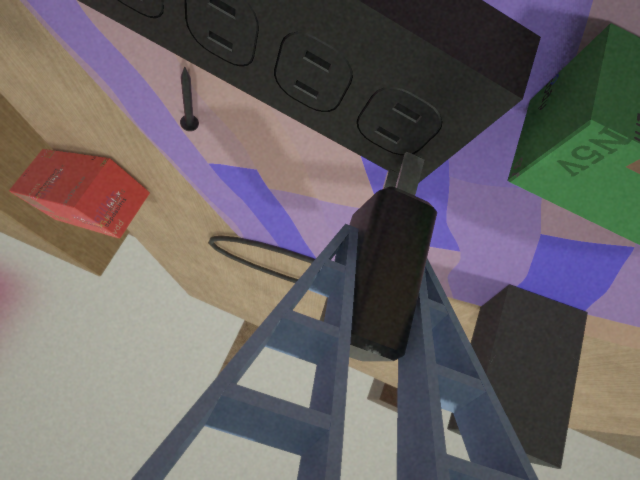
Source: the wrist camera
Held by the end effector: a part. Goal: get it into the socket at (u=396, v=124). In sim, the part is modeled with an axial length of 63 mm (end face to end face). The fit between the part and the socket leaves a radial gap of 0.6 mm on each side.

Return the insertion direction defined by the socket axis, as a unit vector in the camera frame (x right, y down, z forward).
[0.39, -0.85, 0.36]
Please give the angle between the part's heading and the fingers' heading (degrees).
29 degrees
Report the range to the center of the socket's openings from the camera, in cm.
13.0 cm
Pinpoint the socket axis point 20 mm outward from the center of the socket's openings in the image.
(373, 178)
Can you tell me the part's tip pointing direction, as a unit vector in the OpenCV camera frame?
[0.30, -0.89, 0.35]
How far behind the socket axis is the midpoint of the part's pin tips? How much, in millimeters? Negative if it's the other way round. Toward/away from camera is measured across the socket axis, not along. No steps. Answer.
14.9
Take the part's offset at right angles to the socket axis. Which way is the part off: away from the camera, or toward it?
away
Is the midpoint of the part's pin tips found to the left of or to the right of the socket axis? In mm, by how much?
right, 7.2 mm
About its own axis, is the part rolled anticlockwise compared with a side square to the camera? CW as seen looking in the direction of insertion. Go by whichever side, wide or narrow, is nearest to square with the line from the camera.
no
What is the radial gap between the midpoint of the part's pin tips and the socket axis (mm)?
16.6 mm
